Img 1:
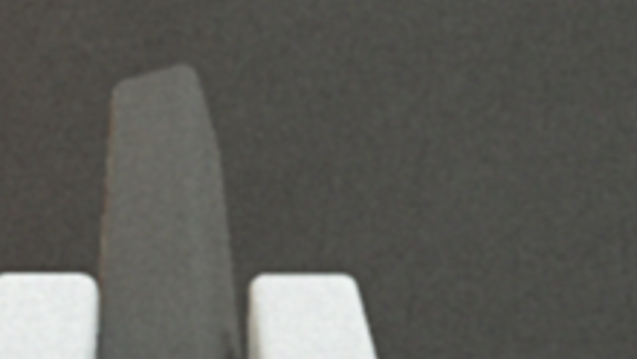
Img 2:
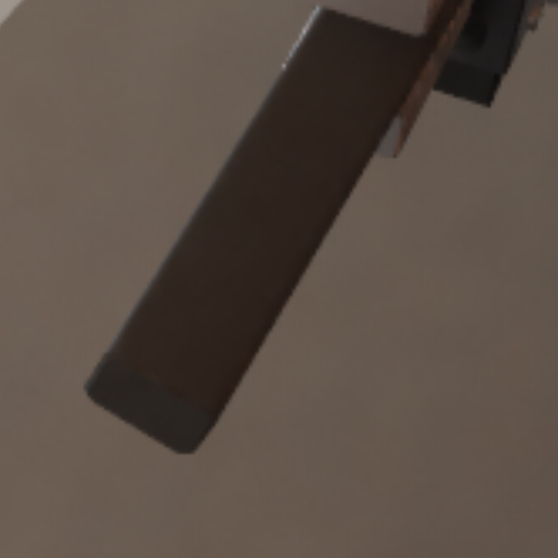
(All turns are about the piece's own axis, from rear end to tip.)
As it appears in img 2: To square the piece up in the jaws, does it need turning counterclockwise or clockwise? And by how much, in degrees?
16° counterclockwise
